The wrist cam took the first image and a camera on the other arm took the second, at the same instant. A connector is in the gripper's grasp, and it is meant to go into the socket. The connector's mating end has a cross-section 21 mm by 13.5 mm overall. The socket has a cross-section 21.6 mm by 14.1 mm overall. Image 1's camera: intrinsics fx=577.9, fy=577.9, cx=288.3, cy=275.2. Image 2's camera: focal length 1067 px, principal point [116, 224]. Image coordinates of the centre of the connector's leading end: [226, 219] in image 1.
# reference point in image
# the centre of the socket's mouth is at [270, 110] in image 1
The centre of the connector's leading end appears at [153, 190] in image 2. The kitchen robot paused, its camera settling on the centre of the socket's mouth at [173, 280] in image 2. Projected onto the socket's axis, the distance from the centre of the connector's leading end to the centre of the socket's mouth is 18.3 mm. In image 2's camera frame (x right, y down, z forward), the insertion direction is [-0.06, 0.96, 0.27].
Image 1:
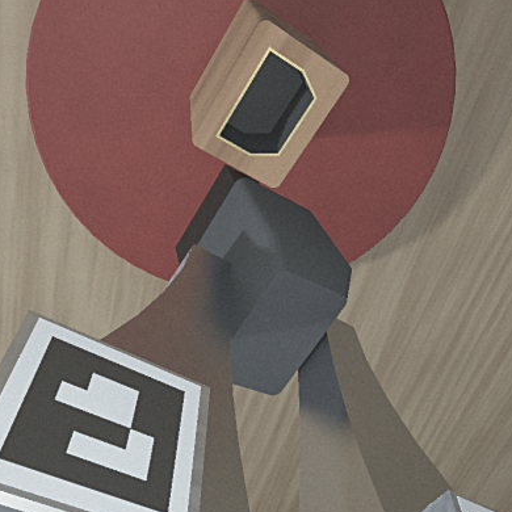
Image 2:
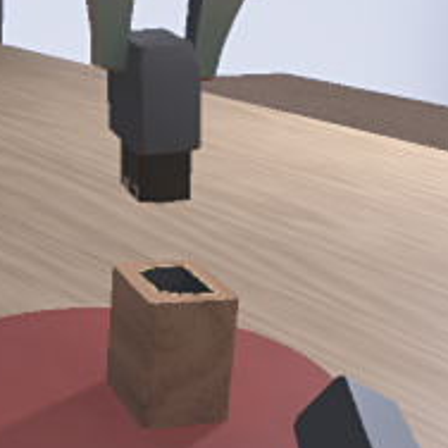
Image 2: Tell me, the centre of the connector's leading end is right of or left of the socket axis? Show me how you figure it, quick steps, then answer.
Tip at [153, 190], socket at [173, 280]
Gap along the axis ≈ 18.3 mm
Pushed straight in, it lands at [148, 255]
Its miss has a component of 26.9 px left
Scale that way ≈ 3.8 px/mm
Offset = 26.9 / 3.8 = 7.1 mm
Final answer: Left
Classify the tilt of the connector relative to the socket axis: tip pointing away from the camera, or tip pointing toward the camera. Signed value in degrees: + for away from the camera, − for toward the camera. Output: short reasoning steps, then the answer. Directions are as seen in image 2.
If it were straight, the connector would be seen about 76° from end-on
It's seen about 70° from end-on
Its tail end leans 76 - 70 = 6° toward the camera, so its tip points away from the camera
Final answer: 6
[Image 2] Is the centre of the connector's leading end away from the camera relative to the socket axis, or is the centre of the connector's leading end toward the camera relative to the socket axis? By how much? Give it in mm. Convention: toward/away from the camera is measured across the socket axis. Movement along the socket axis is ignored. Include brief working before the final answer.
Image 2: tip at [153, 190], socket at [173, 280]
Image 1: tip at [226, 219], socket at [270, 110]
Let g be the gap along the axis, d the offset away from image 2's camera, and s the offset to the right in image 2
s ≈ -7.1 mm
In image 2 it looks 23.5 mm out along the axis: 0.95 g + 0.32 d = 23.5
In image 1 it looks -17.5 mm across the axis (right is positive): -0.98 d - 0.22 s = -17.5
Solving: g = 18.2 mm, d = 19.5 mm
Final answer: 19.5 mm away
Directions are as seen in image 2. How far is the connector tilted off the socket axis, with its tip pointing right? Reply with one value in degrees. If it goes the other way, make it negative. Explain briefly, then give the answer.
Tip at [153, 190]
30 mm back along its center line: [153, 80]
If it were straight, that would be at [160, 78]
The difference has a component of 7.5 px left
At about 3.87 px/mm, that's 7.5 / 3.87 = 1.9 mm
Its tail end leans asin(1.9 / 30) = 4° that way, so its tip points right
Final answer: 4
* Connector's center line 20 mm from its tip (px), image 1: [247, 267]
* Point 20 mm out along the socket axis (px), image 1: [283, 141]
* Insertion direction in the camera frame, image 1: [-0.16, -0.54, 0.83]
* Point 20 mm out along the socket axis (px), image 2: [179, 204]
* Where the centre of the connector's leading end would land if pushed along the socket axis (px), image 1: [221, 183]
